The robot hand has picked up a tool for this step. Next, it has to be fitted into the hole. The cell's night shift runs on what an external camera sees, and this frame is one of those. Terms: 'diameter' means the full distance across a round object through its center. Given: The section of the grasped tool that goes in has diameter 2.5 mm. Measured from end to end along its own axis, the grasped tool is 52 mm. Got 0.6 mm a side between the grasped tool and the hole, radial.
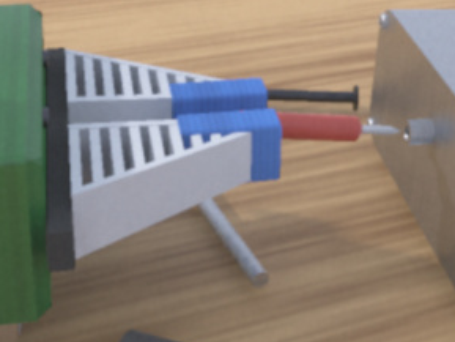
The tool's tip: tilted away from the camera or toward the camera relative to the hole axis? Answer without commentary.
away
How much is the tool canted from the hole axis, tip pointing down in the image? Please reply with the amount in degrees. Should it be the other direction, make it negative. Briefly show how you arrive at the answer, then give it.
Tip at (400, 131)
30 mm back along its center line: (307, 127)
If it were straight, that would be at (298, 134)
The difference has a component of 6.7 px up in the image
At about 3.61 px/mm, that's 6.7 / 3.61 = 1.9 mm
Its tail end leans asin(1.9 / 30) = 4° that way, so its tip points down in the image
Final answer: 4
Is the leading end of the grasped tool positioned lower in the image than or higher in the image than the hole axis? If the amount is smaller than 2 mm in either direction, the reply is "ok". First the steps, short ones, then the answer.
Tip at (400, 131), hole at (407, 132)
Gap along the axis ≈ 1.9 mm
Pushed straight in, it lands at (406, 130)
Its miss has a component of 1.5 px up in the image
Scale that way ≈ 3.5 px/mm
Offset = 1.5 / 3.5 = 0.4 mm
Final answer: ok
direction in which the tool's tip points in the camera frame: [0.89, 0.08, 0.44]
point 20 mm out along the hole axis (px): (339, 134)
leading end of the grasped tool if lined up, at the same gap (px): (400, 132)
